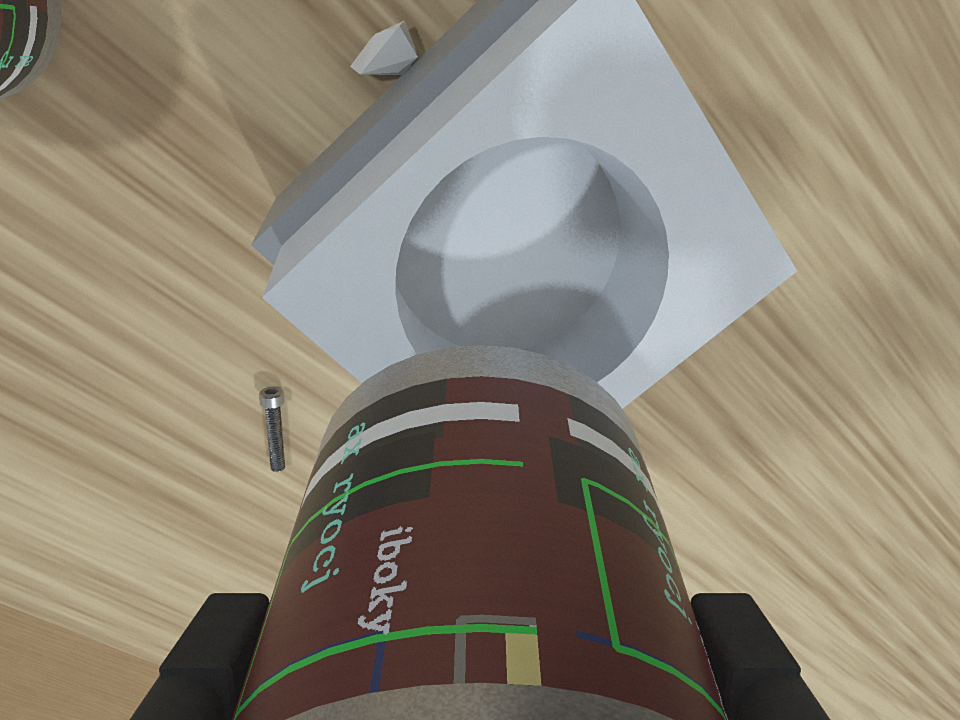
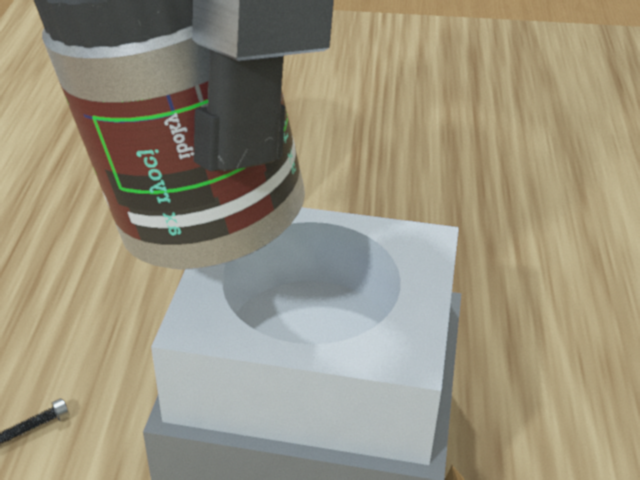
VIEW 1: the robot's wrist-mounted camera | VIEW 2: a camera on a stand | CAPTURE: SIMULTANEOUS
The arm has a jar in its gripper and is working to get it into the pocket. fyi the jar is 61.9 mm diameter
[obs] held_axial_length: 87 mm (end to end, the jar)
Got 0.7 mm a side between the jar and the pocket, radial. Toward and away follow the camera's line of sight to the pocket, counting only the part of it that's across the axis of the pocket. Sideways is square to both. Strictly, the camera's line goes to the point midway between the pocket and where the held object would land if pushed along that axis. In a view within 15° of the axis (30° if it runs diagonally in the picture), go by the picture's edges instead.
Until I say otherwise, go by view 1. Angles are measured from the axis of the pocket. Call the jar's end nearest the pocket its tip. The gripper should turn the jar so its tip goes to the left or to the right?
So the tip goes to the left.
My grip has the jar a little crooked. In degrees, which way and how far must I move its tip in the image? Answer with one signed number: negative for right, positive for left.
12°
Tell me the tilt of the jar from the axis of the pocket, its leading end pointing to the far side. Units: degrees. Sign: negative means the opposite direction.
-2
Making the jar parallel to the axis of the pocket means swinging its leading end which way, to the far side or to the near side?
Far side
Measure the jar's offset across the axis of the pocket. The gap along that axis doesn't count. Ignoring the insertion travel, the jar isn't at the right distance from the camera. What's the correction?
Bring it closer to the camera.
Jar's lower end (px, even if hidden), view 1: [479, 473]
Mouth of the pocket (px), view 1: [536, 284]
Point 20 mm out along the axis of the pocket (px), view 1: [561, 318]
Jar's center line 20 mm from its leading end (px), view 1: [479, 555]
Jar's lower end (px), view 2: [214, 212]
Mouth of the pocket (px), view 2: [311, 278]
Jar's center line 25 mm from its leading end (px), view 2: [194, 148]
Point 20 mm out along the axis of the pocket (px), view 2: [312, 235]
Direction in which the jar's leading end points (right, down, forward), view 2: [0.18, 0.78, 0.59]
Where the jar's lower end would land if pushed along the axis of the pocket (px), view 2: [219, 282]
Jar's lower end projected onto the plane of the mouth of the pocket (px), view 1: [457, 394]
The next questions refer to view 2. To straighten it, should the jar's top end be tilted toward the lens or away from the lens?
Toward the lens, 4 degrees.
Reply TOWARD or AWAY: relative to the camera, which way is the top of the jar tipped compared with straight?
AWAY
